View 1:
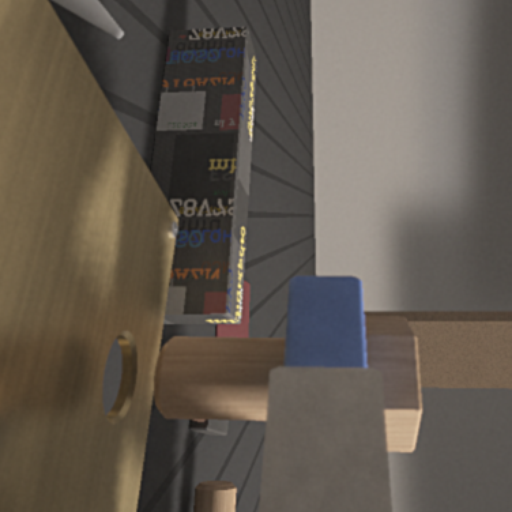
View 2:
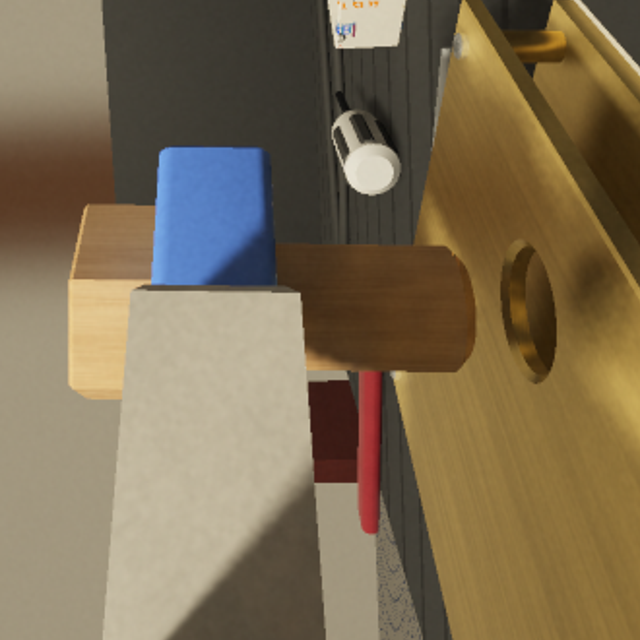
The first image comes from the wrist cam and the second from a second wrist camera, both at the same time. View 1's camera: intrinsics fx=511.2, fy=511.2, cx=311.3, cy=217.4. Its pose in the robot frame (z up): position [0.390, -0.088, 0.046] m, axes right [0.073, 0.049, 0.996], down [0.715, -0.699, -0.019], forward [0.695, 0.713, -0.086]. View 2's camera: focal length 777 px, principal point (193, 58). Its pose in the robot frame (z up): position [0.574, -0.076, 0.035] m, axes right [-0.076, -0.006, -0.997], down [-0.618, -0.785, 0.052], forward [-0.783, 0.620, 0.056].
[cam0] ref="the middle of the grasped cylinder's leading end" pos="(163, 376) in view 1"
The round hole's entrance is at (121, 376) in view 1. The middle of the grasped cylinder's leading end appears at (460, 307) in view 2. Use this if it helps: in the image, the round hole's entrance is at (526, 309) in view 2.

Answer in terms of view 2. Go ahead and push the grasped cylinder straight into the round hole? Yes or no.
Yes. It's lined up and straight, so push it straight in.
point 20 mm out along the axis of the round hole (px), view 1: (225, 378)
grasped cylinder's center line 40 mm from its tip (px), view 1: (373, 379)
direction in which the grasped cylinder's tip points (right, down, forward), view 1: [-1.00, -0.01, 0.02]
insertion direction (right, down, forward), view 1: [-1.00, -0.01, 0.02]
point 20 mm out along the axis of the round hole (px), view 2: (364, 307)
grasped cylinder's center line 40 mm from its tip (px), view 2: (138, 302)
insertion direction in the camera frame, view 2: [1.00, 0.01, -0.02]
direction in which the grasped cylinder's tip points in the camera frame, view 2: [1.00, 0.01, -0.02]
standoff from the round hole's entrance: 8 mm
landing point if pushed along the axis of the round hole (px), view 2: (526, 308)
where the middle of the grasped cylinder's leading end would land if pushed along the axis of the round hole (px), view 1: (121, 375)
